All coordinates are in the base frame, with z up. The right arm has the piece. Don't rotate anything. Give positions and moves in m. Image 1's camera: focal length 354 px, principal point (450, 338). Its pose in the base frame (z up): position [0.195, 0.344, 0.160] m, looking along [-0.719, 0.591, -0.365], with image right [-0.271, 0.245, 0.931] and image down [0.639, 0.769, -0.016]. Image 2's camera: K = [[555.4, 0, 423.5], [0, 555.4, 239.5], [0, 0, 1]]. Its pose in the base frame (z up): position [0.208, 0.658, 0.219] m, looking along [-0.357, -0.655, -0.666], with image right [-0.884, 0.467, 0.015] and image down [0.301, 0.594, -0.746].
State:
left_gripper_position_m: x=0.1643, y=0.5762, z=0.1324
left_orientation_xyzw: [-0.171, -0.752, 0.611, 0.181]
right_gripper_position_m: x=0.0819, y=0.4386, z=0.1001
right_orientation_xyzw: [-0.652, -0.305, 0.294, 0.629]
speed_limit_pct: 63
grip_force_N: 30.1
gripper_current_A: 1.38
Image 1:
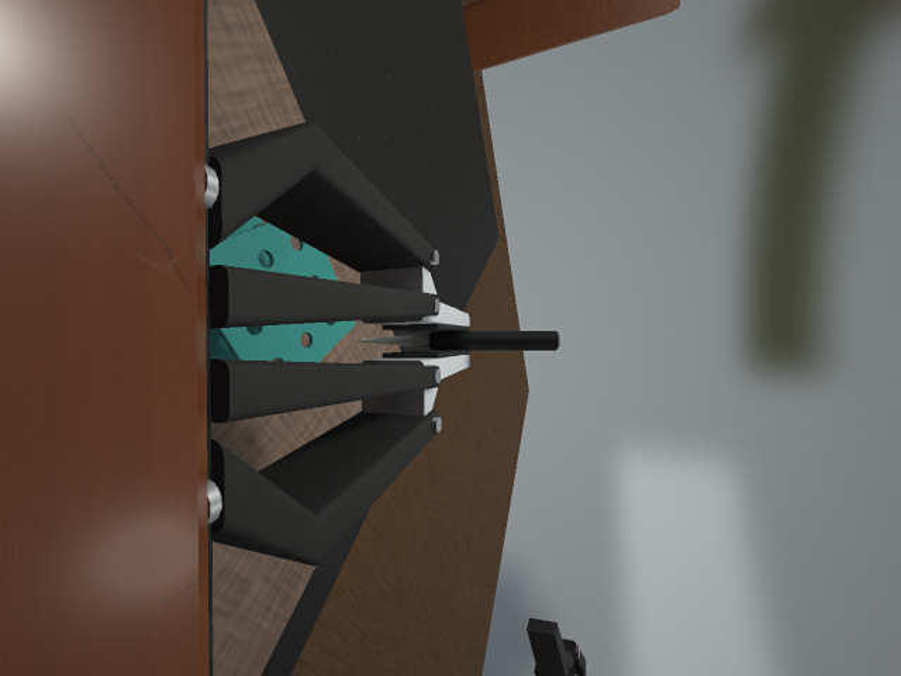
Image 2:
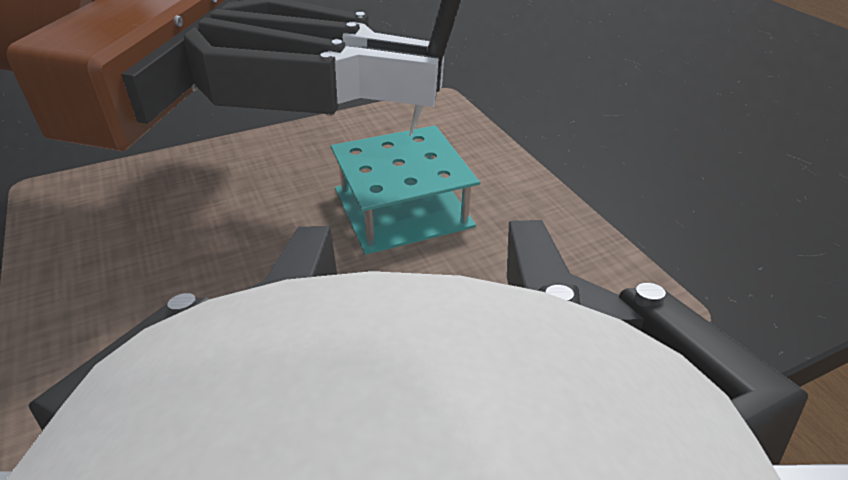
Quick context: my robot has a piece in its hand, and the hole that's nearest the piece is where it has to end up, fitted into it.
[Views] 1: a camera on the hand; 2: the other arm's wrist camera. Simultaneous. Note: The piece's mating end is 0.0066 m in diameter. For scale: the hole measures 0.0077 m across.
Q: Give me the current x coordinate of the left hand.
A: 0.1643 m

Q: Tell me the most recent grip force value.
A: 30.1 N

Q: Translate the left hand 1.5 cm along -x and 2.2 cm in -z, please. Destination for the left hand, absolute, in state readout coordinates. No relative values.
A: x=0.1493, y=0.5762, z=0.1104
